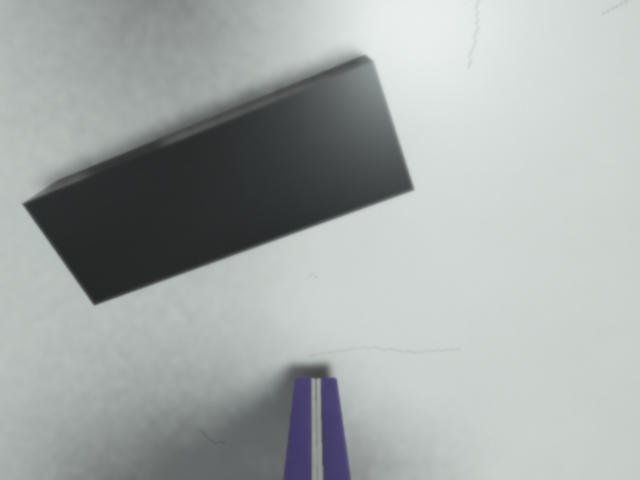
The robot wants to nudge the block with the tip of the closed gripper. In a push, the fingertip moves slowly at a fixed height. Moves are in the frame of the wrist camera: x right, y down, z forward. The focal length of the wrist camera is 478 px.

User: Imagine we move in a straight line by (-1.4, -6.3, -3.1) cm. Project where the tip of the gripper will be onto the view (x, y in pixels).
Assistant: (250, 153)

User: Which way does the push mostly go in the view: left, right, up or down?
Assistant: up

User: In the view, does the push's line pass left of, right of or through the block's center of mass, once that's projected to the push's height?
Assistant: Right of it

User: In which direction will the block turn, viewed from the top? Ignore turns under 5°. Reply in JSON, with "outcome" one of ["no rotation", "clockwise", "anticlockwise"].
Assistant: {"outcome": "anticlockwise"}

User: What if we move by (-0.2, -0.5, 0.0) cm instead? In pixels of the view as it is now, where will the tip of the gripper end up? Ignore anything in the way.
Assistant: (309, 382)
